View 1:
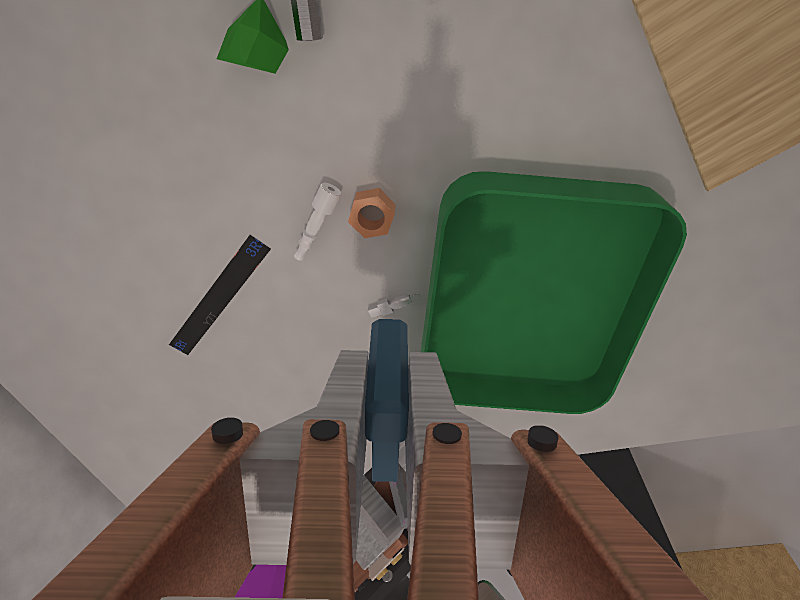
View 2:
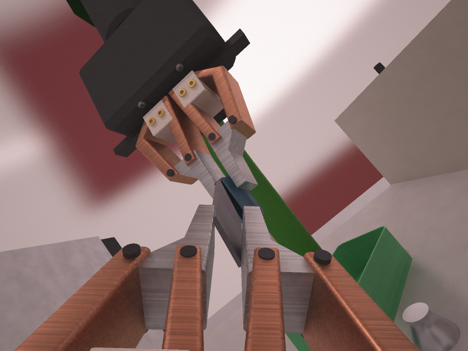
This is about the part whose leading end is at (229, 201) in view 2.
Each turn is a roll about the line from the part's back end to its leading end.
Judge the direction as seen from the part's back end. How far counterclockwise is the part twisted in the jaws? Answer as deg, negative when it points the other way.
27
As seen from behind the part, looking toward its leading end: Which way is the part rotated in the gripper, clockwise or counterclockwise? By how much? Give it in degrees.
Counterclockwise, 27°
